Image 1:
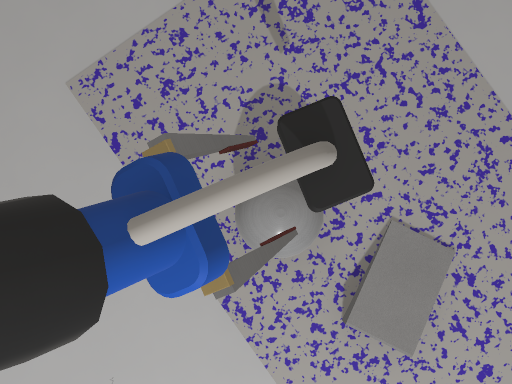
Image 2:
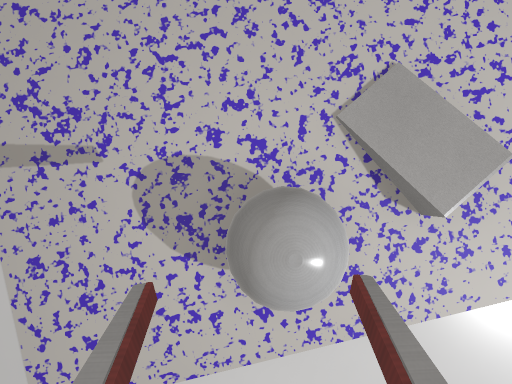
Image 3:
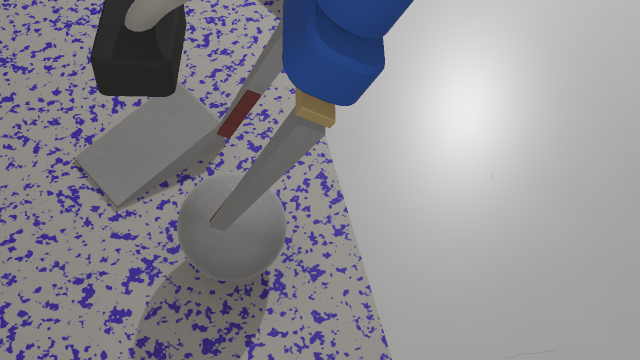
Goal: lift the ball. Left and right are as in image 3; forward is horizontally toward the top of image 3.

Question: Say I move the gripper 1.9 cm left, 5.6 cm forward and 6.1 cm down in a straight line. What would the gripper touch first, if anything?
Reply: The ball
